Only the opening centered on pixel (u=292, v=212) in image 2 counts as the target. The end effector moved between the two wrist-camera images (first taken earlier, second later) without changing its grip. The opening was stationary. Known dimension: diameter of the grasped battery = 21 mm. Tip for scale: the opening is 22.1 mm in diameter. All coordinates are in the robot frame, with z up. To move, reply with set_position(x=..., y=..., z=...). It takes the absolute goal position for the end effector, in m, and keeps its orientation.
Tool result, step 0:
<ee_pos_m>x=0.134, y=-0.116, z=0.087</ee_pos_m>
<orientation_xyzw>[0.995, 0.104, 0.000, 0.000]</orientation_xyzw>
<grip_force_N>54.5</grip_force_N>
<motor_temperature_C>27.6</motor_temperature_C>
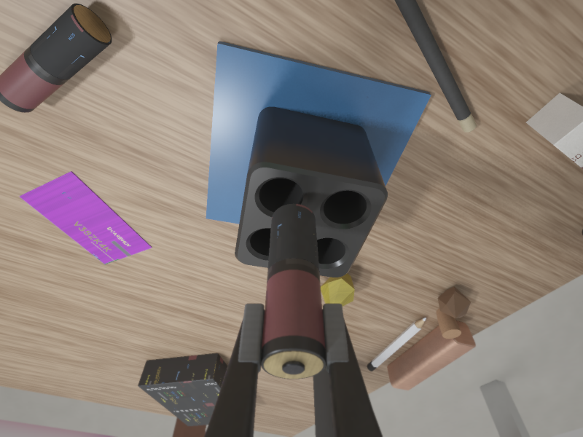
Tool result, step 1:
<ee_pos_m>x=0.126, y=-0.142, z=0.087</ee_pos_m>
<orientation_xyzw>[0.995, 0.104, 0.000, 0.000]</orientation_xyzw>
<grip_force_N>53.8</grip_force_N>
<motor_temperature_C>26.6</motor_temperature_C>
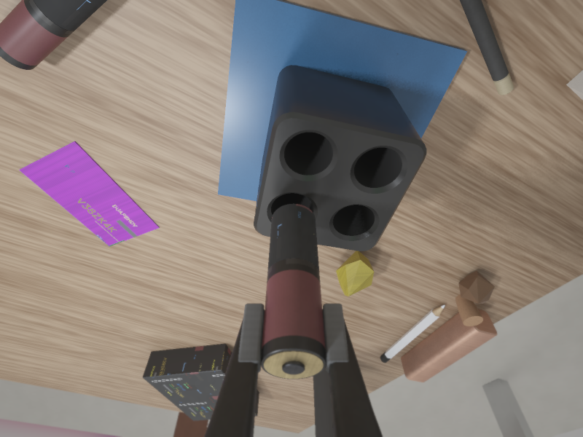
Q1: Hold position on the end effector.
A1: set_position(x=0.126, y=-0.142, z=0.087)

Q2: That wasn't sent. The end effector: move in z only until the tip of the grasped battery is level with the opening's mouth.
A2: set_position(x=0.126, y=-0.142, z=0.076)

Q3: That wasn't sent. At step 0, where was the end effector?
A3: x=0.134, y=-0.116, z=0.087
